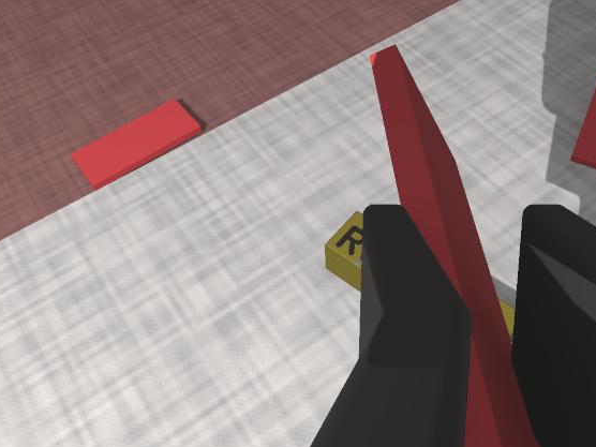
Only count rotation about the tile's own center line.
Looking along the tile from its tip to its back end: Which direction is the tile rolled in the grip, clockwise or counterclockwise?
Clockwise
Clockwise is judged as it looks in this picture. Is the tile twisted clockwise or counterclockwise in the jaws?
Counterclockwise
